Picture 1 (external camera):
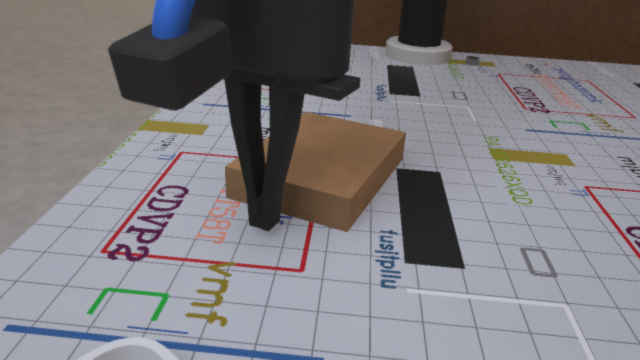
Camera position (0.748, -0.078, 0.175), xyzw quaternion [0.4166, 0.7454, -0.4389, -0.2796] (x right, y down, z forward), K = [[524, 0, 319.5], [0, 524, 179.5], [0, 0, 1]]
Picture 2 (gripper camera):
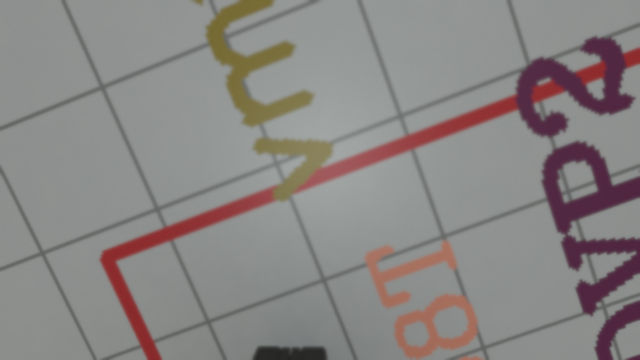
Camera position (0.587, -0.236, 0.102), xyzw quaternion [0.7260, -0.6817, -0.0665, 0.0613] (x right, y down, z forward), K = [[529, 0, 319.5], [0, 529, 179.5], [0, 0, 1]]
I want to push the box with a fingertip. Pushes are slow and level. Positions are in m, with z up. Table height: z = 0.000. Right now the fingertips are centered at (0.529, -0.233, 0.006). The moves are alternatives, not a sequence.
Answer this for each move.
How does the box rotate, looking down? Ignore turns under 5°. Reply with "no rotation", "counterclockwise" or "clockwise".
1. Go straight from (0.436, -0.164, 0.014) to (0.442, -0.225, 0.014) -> no rotation
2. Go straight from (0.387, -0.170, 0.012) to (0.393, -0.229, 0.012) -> counterclockwise
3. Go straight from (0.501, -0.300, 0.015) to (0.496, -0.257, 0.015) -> counterclockwise
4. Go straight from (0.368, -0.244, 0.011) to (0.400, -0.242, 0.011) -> no rotation
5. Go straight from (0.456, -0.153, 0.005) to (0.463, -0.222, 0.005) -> clockwise
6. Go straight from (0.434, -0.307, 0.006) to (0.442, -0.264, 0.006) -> no rotation
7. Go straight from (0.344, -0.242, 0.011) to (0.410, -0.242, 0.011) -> no rotation
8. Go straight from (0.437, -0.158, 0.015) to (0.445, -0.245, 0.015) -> no rotation
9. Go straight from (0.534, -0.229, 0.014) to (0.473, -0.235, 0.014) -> no rotation
